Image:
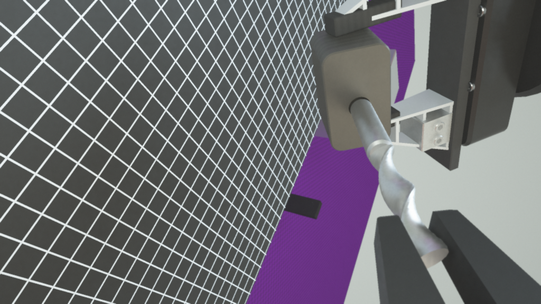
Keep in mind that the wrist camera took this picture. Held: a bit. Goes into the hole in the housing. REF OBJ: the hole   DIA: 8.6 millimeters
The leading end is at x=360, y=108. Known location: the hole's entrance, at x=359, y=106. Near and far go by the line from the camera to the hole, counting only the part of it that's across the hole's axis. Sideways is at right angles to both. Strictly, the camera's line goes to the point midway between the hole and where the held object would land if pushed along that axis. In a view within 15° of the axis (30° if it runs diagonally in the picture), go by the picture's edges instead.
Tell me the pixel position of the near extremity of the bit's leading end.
x=356, y=101
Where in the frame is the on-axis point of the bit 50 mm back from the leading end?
x=394, y=181
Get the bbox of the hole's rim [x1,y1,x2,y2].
[348, 96, 370, 116]
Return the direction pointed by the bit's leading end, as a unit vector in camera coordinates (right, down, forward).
[0.05, -0.50, 0.87]
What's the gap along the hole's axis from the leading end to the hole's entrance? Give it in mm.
1 mm
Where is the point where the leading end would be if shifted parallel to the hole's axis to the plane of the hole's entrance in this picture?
x=359, y=106
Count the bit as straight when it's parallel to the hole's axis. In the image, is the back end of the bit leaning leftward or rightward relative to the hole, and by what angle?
Leftward, 2.5°
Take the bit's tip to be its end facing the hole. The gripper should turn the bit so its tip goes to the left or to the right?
So the tip goes to the left.
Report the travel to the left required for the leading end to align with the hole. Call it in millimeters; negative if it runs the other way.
0
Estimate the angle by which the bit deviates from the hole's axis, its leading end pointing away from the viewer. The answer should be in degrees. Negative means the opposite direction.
7.0
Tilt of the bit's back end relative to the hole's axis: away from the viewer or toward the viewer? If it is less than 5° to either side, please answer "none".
Toward
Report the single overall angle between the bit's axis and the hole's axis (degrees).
7.4°
